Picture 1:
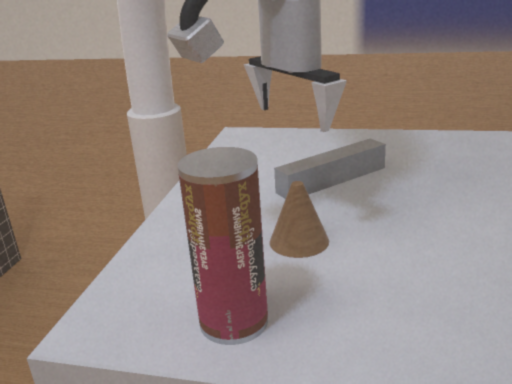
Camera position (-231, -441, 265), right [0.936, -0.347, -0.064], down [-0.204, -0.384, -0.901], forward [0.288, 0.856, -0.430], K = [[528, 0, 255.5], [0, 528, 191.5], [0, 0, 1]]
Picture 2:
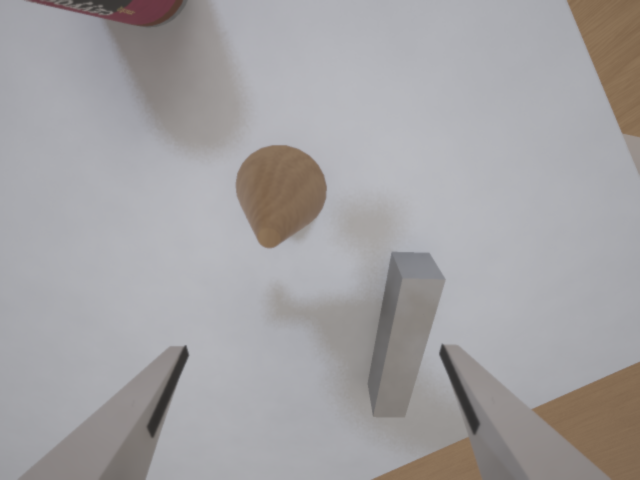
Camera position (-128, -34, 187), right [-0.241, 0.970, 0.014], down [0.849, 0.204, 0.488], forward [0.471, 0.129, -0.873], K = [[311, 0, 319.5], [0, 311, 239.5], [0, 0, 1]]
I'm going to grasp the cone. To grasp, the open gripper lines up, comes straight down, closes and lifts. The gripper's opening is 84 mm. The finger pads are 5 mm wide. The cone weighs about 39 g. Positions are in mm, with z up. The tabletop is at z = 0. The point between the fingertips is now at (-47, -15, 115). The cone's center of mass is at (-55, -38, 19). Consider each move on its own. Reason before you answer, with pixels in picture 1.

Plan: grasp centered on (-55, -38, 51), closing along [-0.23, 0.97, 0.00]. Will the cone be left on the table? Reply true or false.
Open fingertips: (271, 179) and (328, 209)
Their height above the table: 51 mm
Way in: clear.
The fingers overlap it by 10 mm from their tips.
Width at the pads: 18 mm
Once gripped, the pads press on it about 20° from head-on.
Weight: about 39 g
Center of mass: (298, 224), 0 mm horizontally from the middle of where it's gripped
The pads can hold that.
Answer: false

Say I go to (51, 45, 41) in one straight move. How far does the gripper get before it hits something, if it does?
Path of the gripper's tip: (292, 119) to (353, 154)
Height above the table: 115 mm to 41 mm
Nothing is in the way.
Answer: All the way
